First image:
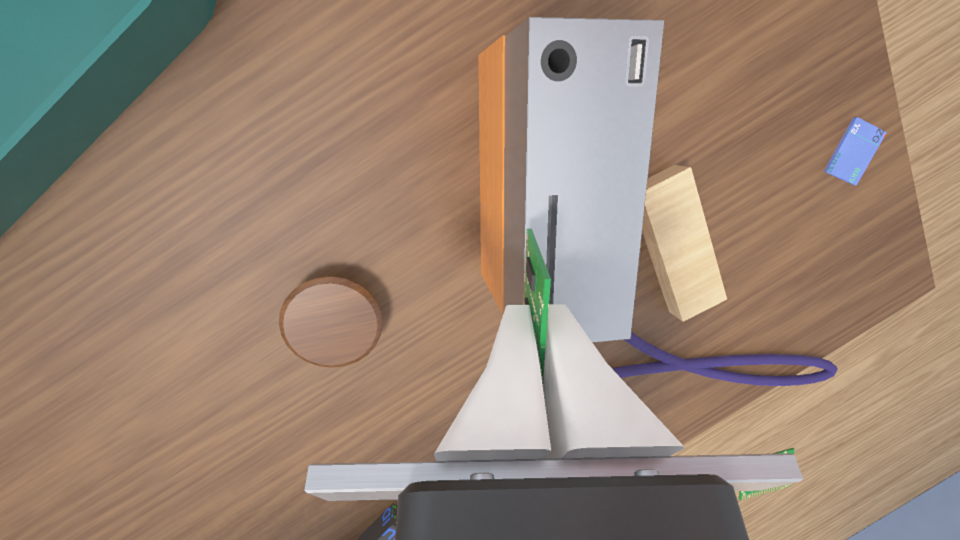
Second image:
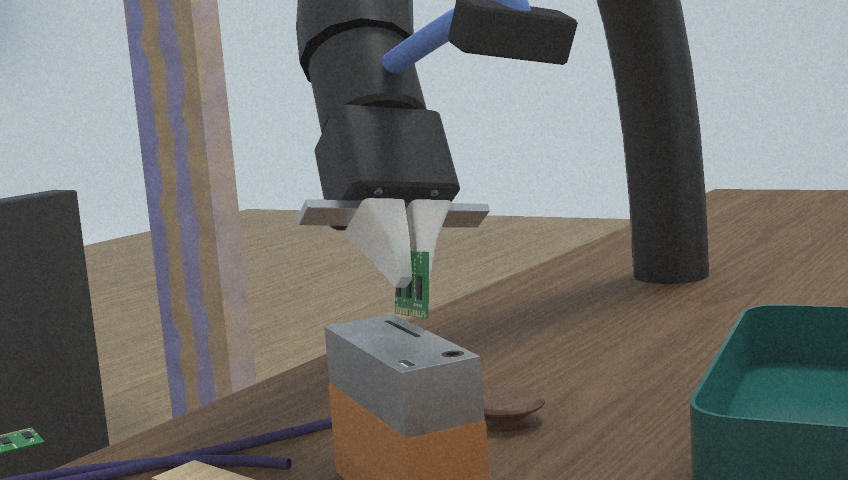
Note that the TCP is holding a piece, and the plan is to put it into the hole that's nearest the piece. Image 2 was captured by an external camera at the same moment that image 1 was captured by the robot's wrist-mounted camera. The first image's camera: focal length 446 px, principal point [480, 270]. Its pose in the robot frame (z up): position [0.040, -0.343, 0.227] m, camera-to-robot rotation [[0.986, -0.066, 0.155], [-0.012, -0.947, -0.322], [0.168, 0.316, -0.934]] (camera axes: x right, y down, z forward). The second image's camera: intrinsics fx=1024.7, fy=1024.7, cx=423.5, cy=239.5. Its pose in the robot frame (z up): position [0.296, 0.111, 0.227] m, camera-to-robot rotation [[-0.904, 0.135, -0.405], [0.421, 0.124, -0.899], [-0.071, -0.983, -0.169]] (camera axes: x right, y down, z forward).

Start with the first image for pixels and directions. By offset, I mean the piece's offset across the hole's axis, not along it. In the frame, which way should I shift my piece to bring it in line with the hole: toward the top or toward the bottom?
top
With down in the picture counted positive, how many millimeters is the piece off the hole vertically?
8.3 mm
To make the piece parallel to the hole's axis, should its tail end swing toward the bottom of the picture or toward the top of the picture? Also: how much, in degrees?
up, 7 degrees
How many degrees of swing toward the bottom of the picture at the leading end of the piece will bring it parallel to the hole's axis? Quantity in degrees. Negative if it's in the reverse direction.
7
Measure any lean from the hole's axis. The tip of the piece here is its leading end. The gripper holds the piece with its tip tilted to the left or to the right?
The tip is tilted to the right.
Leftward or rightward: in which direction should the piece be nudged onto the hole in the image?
Rightward
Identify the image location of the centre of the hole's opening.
[550, 258]
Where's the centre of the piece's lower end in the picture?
[526, 287]
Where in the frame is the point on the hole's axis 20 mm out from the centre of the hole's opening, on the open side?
[571, 278]
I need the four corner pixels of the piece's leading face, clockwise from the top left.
[526, 228], [531, 228], [525, 338], [521, 338]
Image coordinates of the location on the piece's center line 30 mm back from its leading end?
[539, 337]
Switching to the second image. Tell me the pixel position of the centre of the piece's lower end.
[411, 316]
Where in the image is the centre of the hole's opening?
[402, 328]
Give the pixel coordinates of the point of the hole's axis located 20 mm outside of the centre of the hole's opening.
[399, 292]
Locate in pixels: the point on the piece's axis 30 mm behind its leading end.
[411, 262]
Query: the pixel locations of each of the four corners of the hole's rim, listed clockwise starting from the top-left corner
[383, 321], [389, 320], [421, 336], [416, 337]
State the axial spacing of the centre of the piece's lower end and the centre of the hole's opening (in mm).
3.7 mm
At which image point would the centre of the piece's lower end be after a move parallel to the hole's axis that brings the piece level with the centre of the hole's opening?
[411, 322]
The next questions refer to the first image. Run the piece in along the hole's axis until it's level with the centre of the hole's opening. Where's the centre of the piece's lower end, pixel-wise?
[523, 283]
